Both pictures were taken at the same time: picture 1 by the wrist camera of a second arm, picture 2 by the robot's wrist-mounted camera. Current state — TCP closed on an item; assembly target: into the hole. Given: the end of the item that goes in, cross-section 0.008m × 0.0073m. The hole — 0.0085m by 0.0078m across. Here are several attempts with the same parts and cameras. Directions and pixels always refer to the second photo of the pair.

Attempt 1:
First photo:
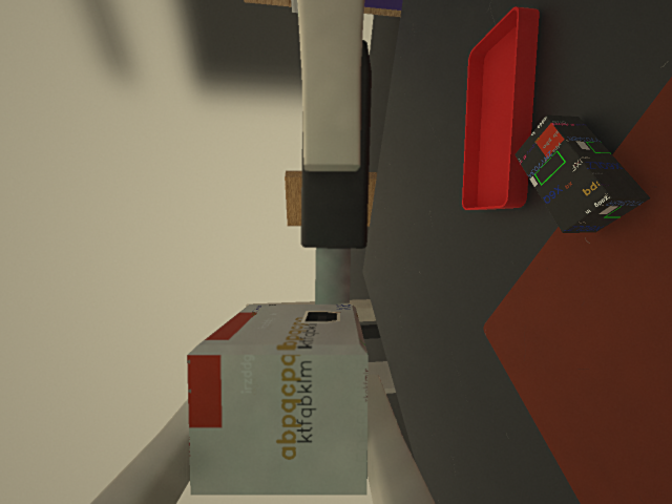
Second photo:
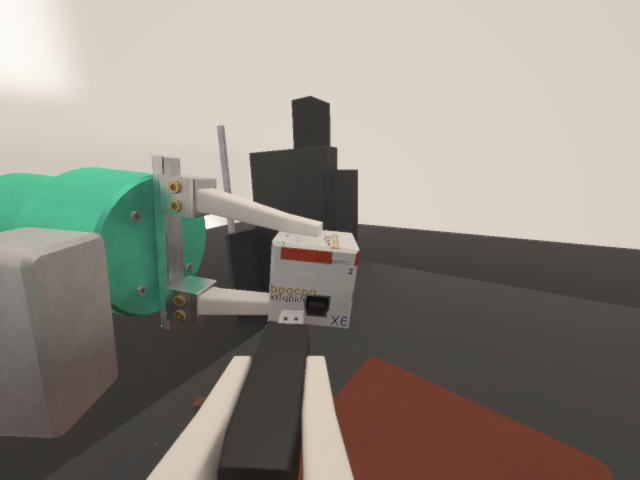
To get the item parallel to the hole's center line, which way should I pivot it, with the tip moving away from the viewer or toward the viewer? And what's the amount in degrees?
1° away

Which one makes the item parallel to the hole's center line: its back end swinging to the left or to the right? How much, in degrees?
1° right

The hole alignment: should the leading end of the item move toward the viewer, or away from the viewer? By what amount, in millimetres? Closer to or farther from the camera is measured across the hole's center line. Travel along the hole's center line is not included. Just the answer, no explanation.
2.9 mm toward

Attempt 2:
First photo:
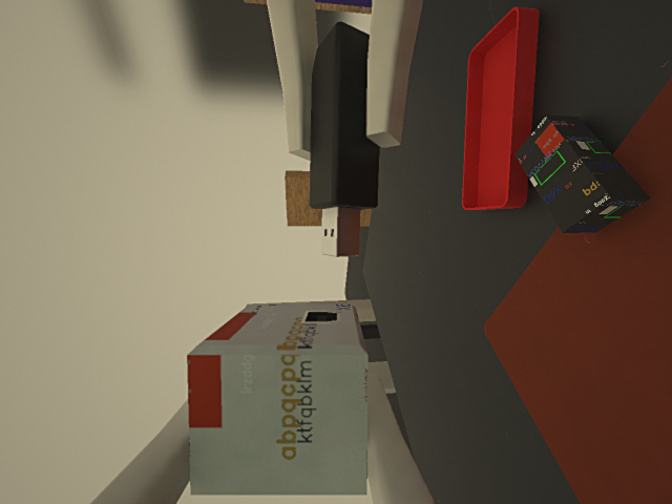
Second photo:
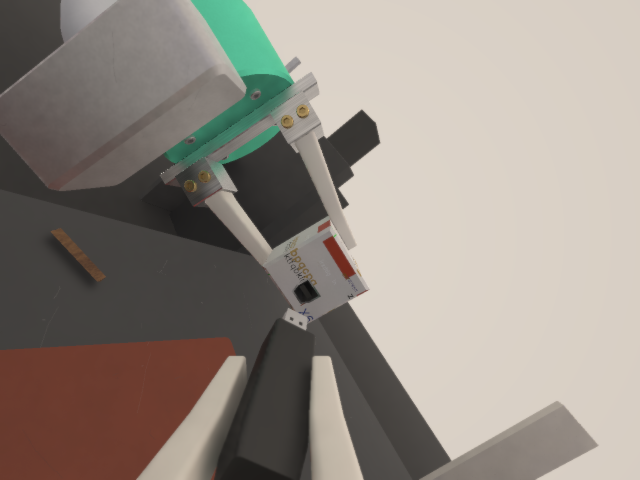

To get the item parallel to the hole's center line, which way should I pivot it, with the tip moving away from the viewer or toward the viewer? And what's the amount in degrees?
1° away

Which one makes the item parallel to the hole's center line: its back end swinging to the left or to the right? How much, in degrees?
1° right

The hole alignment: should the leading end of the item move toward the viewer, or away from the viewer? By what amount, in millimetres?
4.2 mm toward

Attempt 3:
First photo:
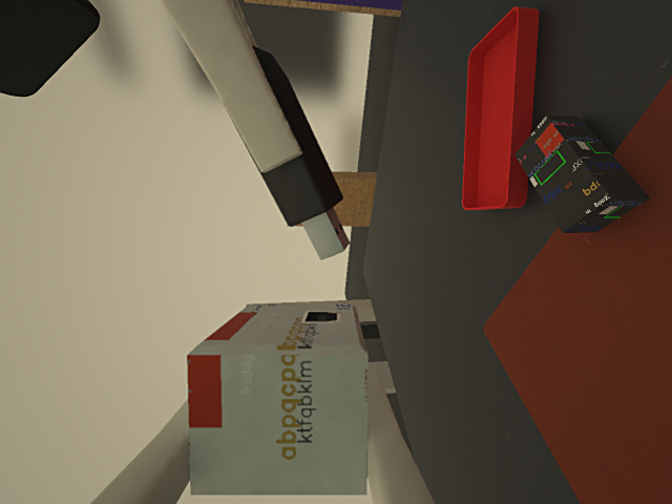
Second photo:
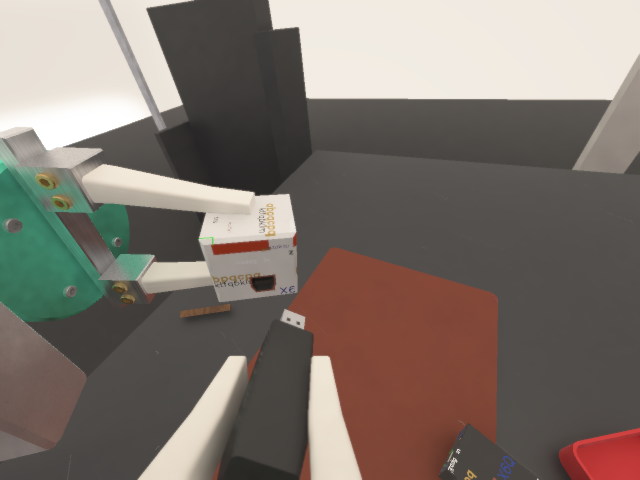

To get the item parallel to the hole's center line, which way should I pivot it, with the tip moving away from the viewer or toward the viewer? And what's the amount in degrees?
26° toward

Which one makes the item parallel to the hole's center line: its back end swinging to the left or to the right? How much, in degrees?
12° right

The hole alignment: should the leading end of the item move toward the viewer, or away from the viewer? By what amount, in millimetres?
3.5 mm toward
